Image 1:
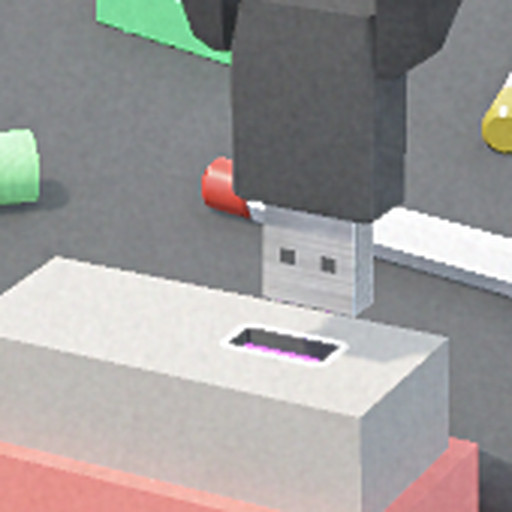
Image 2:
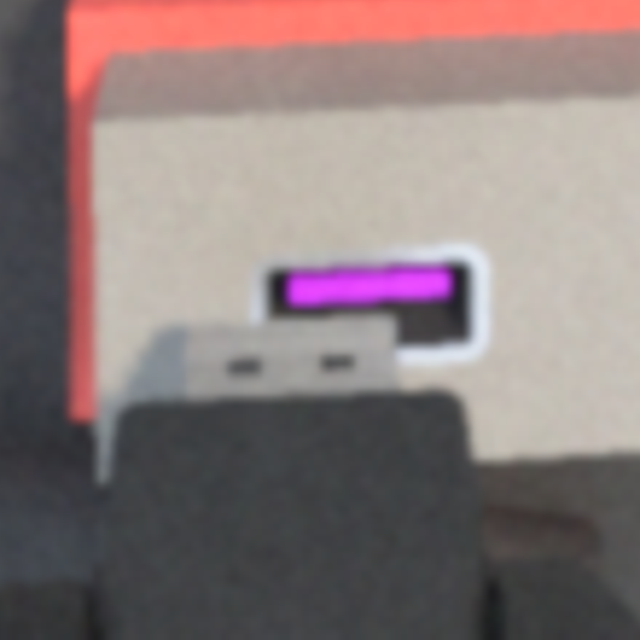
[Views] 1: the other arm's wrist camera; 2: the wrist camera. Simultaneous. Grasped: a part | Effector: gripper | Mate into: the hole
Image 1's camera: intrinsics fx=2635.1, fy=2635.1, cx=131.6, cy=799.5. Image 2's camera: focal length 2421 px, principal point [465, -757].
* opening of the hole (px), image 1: [283, 345]
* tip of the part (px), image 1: [318, 301]
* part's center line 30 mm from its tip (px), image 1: [318, 41]
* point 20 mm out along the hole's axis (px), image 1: [276, 182]
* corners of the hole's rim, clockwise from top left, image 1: [224, 344], [247, 325], [342, 345], [320, 364]
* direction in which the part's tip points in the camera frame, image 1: [0.04, 0.83, 0.56]
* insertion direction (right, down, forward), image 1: [0.07, 0.81, 0.58]
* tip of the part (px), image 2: [291, 356]
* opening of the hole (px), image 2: [369, 307]
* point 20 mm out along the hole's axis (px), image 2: [386, 461]
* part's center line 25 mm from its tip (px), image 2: [292, 604]
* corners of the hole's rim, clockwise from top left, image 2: [264, 269], [473, 258], [474, 345], [265, 356]
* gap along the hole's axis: 7 mm
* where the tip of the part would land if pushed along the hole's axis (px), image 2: [289, 310]
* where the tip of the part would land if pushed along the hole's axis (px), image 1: [319, 353]

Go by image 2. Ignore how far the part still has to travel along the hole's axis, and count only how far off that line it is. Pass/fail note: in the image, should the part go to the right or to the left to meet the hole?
To the right

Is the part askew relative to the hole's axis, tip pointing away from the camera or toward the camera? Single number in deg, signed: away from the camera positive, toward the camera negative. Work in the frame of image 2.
-2.7

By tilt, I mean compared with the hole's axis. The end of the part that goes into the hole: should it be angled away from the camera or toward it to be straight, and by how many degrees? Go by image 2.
Away from the camera, 2.7°
